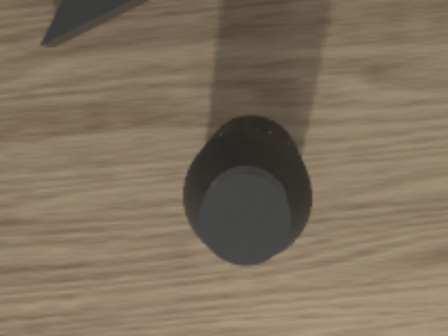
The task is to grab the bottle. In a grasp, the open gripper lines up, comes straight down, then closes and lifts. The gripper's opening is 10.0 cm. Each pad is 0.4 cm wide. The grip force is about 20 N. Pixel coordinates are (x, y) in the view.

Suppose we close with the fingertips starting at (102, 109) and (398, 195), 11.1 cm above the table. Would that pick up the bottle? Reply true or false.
false
